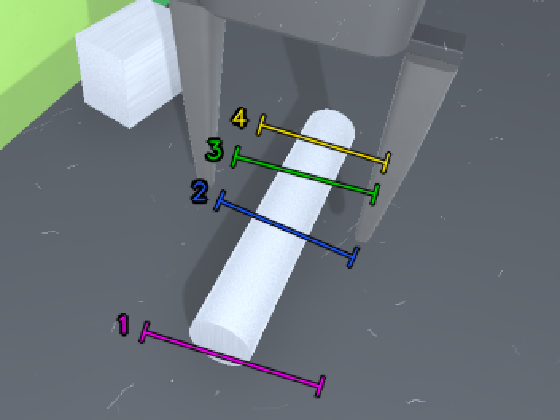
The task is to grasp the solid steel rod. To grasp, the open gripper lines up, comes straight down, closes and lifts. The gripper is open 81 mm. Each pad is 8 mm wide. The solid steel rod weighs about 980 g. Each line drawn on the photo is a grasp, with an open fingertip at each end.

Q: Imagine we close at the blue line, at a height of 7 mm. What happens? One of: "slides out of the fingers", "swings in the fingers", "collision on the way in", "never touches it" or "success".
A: success
